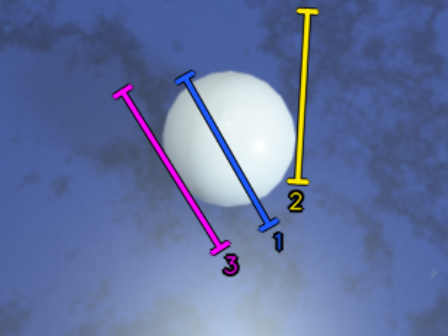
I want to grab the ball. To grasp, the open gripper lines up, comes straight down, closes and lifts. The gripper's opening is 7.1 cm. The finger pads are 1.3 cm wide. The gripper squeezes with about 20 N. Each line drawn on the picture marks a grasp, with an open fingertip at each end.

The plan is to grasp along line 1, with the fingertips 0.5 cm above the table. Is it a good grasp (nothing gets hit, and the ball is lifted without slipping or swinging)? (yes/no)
yes
